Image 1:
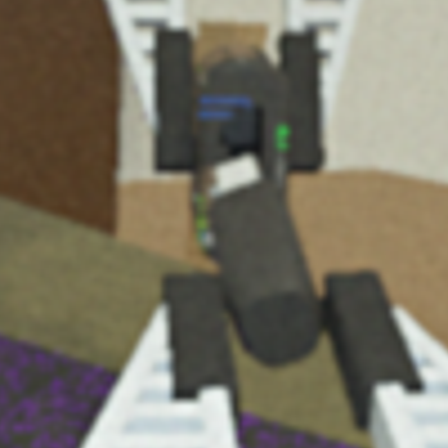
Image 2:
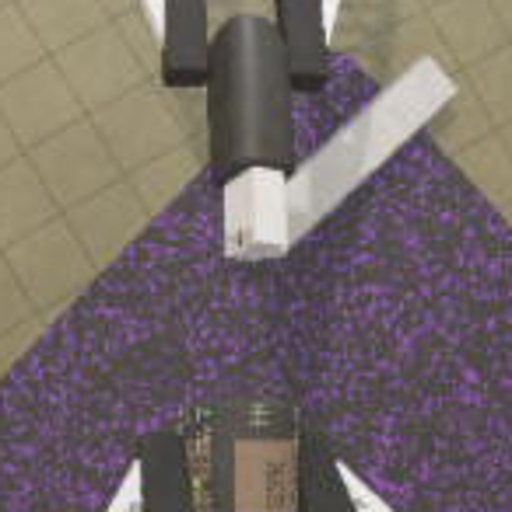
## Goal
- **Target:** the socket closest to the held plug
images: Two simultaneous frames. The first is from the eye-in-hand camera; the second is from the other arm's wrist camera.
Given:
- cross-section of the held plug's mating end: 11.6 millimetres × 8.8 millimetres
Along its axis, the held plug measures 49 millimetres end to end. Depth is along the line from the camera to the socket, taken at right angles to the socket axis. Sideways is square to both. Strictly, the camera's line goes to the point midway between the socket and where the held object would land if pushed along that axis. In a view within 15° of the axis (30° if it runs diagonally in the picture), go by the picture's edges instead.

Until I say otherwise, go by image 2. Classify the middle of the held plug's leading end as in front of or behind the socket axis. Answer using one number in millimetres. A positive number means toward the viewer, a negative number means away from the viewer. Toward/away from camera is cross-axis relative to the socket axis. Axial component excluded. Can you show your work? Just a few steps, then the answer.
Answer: Image 2: leading end at [255, 251], socket at [238, 401]
Image 1: leading end at [243, 189], socket at [246, 134]
Let g be the gap along the axis, d the offset away from image 2's camera, and s the offset to the right in image 2
s ≈ 3.5 mm
In image 2 it looks 28.4 mm out along the axis: 1.0 g - 0.02 d = 28.4
In image 1 it looks 8.8 mm out along the axis: 0.29 g + 0.78 d - 0.55 s = 8.8
Solving: g = 28.5 mm, d = 3.2 mm
Final answer: -3.2

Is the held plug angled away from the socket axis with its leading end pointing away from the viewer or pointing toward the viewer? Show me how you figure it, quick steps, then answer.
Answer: Leading end at [255, 251]
30 mm back along its center line: [249, 109]
If it were straight, that would be at [250, 103]
The difference has a component of 5.5 px away from the viewer
At about 1.69 px/mm, that's 5.5 / 1.69 = 3.3 mm
Its tail end leans asin(3.3 / 30) = 6° that way, so its leading end points toward the viewer
Final answer: Toward

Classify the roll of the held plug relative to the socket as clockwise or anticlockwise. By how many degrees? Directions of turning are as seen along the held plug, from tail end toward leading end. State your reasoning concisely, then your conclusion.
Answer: Across its leading end, its midline runs from [235, 248] to [275, 254]
Matched to the socket, that would run from [232, 251] to [278, 252]
So it's rolled about 21° anticlockwise
Final answer: Anticlockwise, 21°
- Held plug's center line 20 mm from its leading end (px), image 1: [256, 239]
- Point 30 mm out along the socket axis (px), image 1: [267, 179]
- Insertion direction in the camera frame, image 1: [0.01, -0.34, 0.94]
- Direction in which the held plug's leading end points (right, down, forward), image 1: [0.01, -0.44, 0.90]
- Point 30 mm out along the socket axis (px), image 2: [236, 240]
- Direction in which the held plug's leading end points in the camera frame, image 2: [-0.01, 0.99, -0.13]
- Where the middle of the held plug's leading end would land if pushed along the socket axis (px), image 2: [257, 401]
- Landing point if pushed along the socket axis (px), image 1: [227, 146]

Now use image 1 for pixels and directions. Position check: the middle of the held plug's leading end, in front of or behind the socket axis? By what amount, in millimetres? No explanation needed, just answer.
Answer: Behind, 0.7 mm
